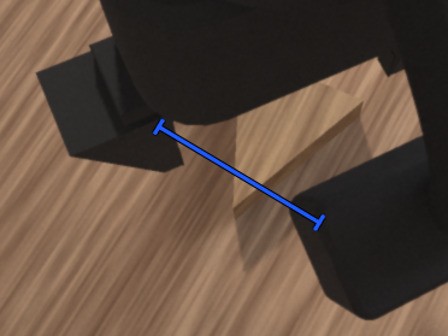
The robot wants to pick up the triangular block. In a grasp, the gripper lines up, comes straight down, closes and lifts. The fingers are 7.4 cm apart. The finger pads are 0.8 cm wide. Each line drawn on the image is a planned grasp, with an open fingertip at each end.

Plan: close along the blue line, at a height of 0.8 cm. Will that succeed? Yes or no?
Yes
